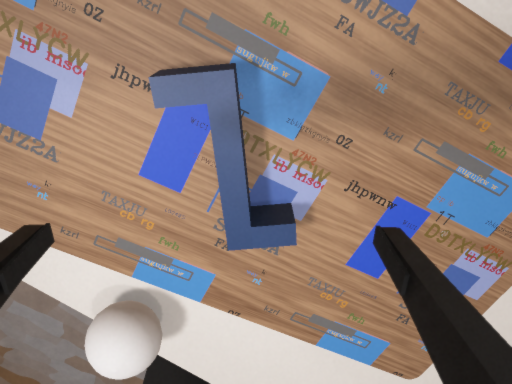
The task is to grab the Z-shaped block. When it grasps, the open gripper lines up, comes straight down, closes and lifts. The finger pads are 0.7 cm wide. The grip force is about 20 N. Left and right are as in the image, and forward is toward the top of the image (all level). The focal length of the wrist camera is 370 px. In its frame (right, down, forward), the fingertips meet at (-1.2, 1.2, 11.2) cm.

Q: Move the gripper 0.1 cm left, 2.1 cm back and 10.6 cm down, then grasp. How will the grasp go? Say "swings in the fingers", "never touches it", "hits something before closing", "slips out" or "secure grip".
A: secure grip

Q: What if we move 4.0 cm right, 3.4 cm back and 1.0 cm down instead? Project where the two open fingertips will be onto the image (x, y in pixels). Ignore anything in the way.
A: (198, 297) and (460, 297)

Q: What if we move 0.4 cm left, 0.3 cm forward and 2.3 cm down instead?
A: (69, 188) and (342, 190)

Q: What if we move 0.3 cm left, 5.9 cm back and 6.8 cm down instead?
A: (134, 258) and (315, 259)
